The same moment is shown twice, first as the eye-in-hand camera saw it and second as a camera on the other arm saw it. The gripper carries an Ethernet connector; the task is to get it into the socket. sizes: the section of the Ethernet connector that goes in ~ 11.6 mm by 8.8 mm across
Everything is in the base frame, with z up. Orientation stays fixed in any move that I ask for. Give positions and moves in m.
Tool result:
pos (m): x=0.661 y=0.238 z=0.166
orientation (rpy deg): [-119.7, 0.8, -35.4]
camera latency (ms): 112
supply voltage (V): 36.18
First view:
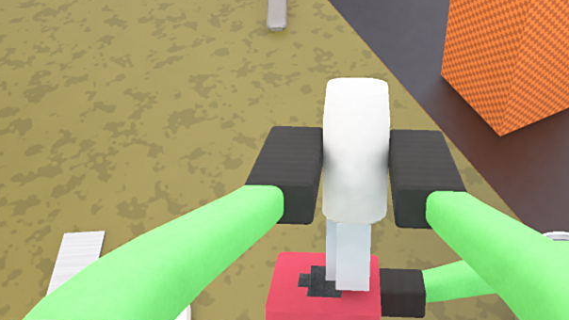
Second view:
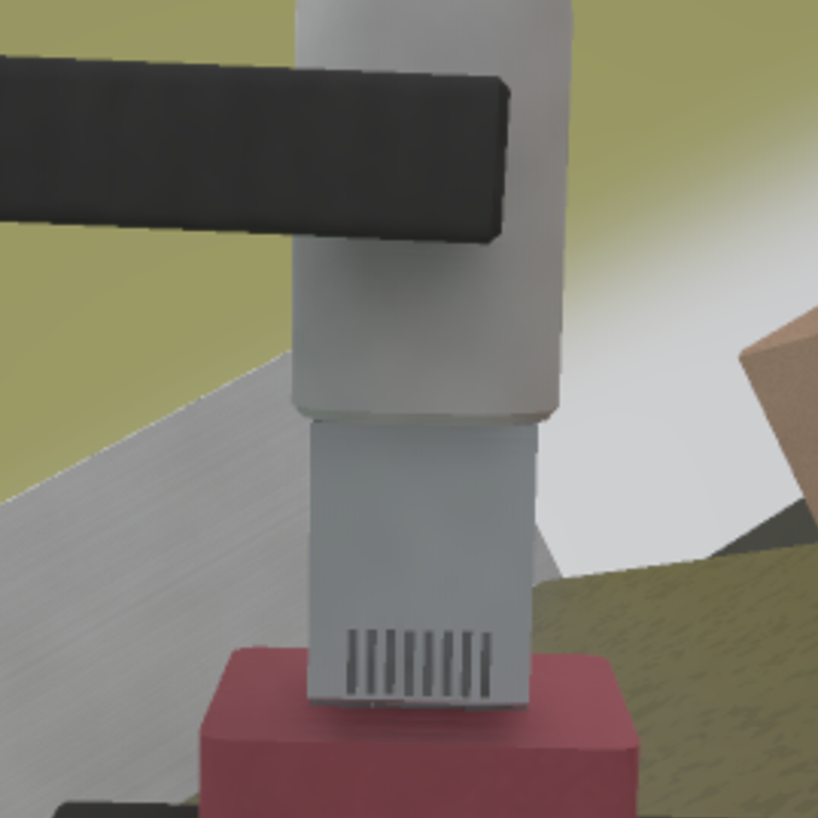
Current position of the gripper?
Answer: x=0.661 y=0.238 z=0.166

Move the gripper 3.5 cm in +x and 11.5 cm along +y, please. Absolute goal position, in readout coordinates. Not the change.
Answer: x=0.696 y=0.353 z=0.166
